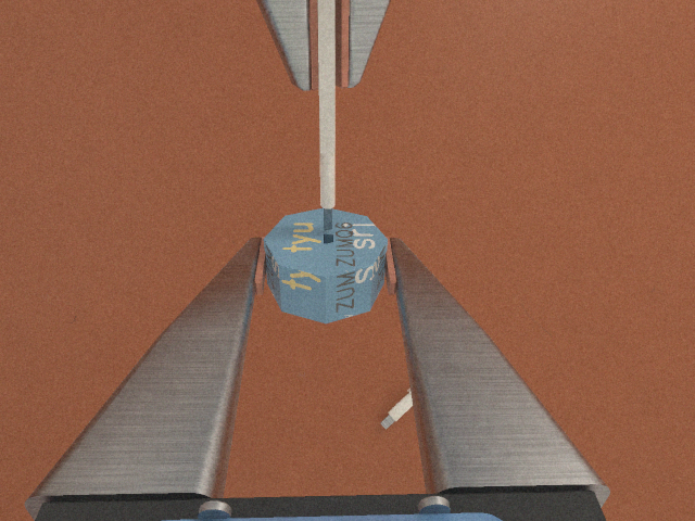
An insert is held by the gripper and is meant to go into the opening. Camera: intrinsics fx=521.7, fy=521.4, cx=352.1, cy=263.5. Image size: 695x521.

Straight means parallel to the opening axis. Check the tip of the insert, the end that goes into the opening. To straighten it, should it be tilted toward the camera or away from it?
Away from it

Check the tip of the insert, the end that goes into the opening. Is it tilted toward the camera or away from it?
Toward the camera

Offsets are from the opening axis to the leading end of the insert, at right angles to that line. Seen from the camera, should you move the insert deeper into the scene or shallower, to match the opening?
Shallower
